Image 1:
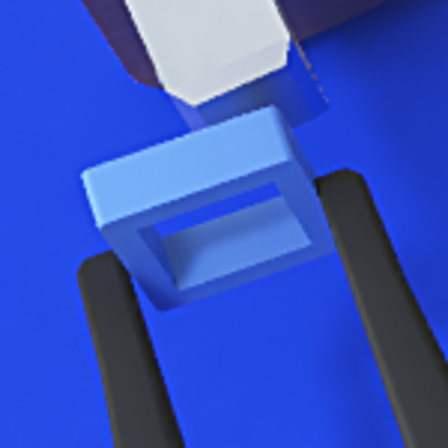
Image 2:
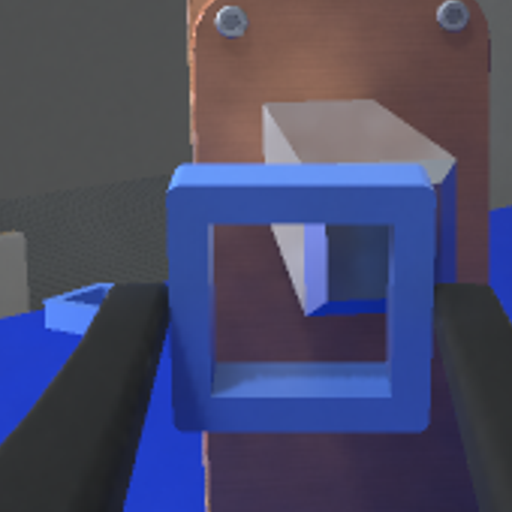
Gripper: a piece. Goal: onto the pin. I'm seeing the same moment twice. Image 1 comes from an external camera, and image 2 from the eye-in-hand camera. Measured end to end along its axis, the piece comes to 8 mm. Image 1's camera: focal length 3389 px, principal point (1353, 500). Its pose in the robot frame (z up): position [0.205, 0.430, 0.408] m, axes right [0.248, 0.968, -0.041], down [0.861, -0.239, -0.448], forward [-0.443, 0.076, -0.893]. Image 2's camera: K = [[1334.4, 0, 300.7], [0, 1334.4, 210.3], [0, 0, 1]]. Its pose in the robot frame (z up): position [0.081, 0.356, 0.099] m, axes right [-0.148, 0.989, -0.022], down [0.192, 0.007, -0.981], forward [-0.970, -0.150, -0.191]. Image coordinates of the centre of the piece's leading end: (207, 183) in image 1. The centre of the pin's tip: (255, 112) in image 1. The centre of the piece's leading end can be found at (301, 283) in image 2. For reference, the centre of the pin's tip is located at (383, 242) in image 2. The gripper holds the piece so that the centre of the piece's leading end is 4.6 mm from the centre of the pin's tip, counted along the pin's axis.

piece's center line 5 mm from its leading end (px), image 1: (219, 217)
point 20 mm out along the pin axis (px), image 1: (314, 236)
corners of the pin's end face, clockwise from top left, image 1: (194, 105), (285, 65), (315, 118), (227, 158)
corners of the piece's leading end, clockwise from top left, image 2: (173, 163), (428, 163), (421, 396), (180, 396)
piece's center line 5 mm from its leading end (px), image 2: (301, 301)
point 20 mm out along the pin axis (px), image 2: (421, 292)
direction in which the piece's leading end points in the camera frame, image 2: [0.00, -0.29, 0.96]
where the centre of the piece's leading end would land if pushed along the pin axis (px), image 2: (296, 271)
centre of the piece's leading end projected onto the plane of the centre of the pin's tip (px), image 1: (194, 154)

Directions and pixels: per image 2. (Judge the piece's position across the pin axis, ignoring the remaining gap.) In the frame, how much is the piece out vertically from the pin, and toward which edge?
2.8 mm, toward the bottom edge

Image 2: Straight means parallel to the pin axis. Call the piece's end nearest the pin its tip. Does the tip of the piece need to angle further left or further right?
Further left

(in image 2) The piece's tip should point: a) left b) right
a

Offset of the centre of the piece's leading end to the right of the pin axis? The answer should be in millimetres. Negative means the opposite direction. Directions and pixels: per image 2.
-8.7

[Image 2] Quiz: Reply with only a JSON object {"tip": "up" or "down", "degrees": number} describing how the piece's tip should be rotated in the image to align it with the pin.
{"tip": "down", "degrees": 6}

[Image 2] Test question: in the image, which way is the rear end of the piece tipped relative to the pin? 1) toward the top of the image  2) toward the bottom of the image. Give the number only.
2

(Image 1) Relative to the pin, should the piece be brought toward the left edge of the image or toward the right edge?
It should be brought toward the right edge.

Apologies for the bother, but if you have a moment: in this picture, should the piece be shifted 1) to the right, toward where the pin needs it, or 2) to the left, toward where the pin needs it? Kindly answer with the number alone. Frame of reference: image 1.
1
